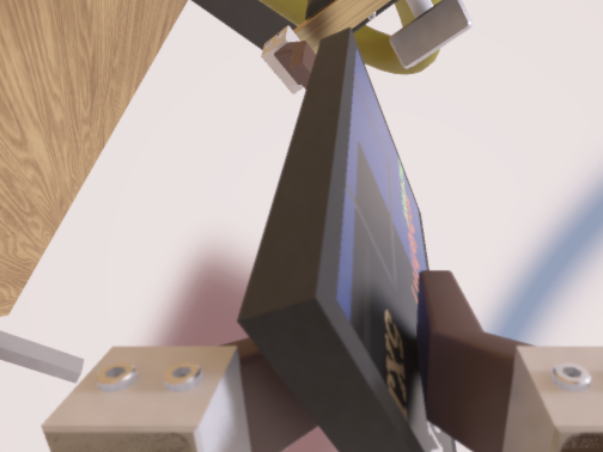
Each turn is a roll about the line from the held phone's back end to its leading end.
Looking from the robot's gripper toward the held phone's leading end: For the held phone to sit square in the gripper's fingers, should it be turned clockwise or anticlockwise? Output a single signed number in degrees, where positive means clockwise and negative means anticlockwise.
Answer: 20.9
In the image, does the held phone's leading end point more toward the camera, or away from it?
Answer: Away
